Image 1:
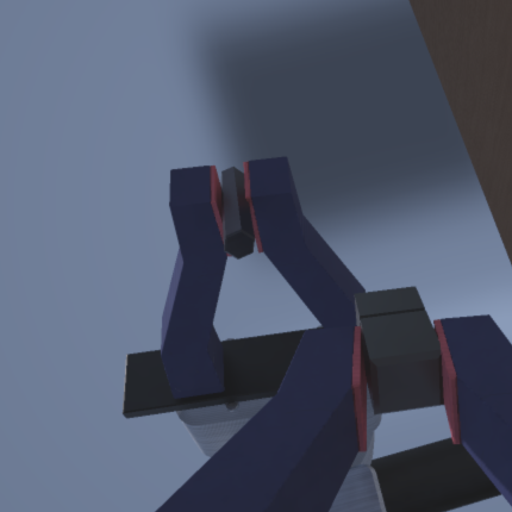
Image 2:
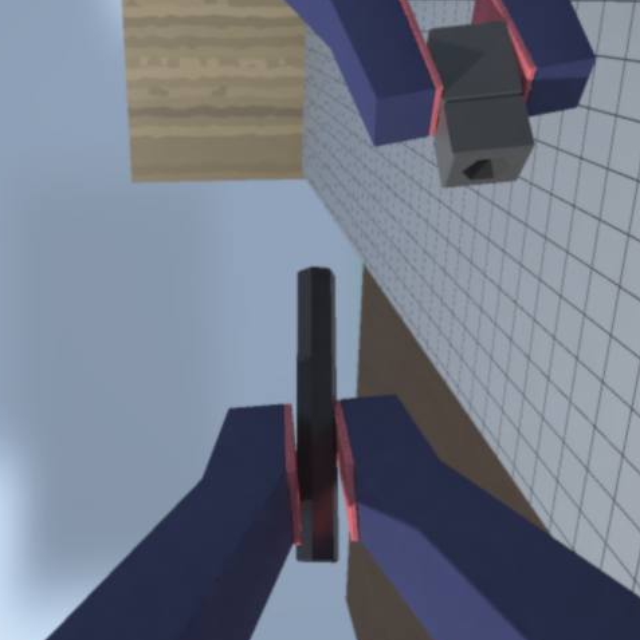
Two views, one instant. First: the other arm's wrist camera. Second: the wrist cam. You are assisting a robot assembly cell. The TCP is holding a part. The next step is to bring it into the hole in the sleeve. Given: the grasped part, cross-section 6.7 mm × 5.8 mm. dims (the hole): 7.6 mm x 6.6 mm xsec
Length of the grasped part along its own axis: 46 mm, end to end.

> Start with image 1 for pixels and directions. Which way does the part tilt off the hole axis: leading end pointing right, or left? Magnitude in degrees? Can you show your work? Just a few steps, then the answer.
Leading end at (239, 245)
30 mm back along its center line: (234, 197)
If it were straight, that would be at (245, 195)
The difference has a component of 11.5 px left
At about 4.2 px/mm, that's 11.5 / 4.2 = 2.7 mm
Its rear end leans asin(2.7 / 30) = 5° that way, so its leading end points right
Answer: 5° right
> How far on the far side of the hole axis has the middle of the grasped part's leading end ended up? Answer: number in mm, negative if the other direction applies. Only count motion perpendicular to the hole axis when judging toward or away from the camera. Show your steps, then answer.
Image 1: leading end at (239, 245), hole at (386, 313)
Image 2: leading end at (316, 272), hole at (486, 169)
Let g be the gap along the axis, d the offset away from image 1's camera, and s the offset to the right in image 1
s ≈ -27.3 mm
In image 1 it looks 21.6 mm out along the axis: 0.52 g - 0.84 d - 0.17 s = 21.6
In image 2 it looks 10.8 mm out along the axis: 0.9 g - 0.42 d + 0.13 s = 10.8
Solving: g = 9.2 mm, d = -14.5 mm
Answer: -14.5
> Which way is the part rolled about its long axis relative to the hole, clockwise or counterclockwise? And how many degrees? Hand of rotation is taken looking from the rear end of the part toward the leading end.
17° clockwise
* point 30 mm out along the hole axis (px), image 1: (366, 251)
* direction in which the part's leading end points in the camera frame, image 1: [0.22, 0.33, -0.92]
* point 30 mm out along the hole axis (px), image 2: (524, 357)
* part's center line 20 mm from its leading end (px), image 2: (316, 388)
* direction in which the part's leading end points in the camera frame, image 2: [0.02, -0.93, 0.37]
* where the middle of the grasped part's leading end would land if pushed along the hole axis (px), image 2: (311, 224)
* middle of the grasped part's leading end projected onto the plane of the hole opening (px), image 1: (237, 264)
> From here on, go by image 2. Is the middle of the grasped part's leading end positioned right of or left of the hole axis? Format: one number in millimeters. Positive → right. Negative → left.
-29.3
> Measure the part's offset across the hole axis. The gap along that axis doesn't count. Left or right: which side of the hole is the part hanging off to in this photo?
left
